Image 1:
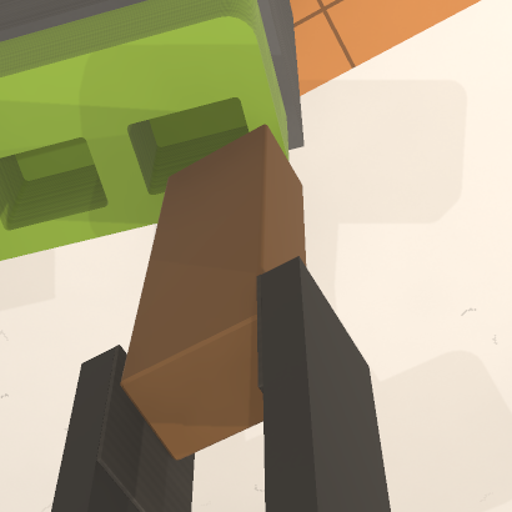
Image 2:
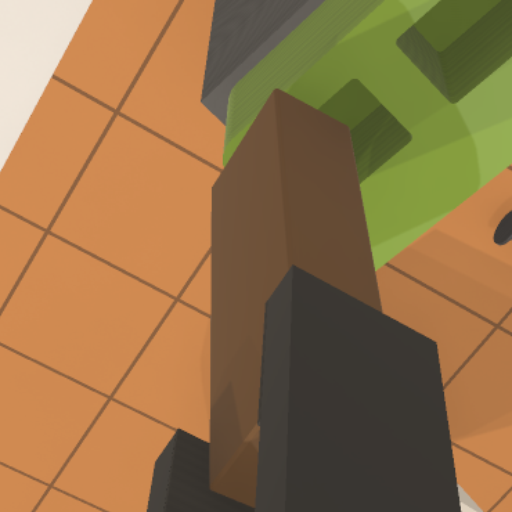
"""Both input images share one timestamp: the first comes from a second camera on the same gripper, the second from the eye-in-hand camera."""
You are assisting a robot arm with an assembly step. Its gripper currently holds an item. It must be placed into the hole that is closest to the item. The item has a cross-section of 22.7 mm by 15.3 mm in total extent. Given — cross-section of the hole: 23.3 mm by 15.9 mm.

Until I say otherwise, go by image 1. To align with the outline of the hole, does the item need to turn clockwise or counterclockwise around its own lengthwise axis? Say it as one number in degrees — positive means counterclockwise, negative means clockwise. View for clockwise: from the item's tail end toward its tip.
-15

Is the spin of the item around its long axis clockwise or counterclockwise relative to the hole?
Counterclockwise

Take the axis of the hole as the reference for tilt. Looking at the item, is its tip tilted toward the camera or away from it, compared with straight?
away

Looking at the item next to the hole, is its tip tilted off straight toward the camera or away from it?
Its tip is tilted off away from the camera.

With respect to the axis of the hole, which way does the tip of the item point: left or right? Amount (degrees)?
Right, 1°

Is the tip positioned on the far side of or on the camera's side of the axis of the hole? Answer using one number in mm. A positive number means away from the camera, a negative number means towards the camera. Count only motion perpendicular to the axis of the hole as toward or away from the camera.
4.7

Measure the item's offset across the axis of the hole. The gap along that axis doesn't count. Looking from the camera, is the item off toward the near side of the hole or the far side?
Far side

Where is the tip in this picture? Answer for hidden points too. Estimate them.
(235, 182)

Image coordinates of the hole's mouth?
(192, 147)

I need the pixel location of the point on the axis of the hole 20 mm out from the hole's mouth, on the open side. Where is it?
(187, 190)

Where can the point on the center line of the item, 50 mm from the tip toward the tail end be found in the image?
(224, 295)

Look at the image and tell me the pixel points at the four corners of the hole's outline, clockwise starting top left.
(125, 125), (239, 95), (259, 169), (149, 196)

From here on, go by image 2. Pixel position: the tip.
(279, 158)

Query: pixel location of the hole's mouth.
(335, 150)

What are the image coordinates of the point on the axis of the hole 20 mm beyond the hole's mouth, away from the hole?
(339, 201)

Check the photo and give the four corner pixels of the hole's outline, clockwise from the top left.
(258, 162), (355, 76), (414, 138), (317, 218)

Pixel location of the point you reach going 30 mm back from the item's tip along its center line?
(286, 248)

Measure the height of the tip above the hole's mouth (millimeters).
4.7 mm

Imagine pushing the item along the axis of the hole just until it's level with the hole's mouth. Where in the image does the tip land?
(279, 147)

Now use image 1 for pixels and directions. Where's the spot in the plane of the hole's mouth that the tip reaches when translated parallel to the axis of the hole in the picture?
(235, 172)

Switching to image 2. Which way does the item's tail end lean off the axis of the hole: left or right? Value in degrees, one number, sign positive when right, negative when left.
2

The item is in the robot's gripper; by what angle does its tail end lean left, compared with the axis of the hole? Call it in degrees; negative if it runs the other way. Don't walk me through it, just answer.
-2
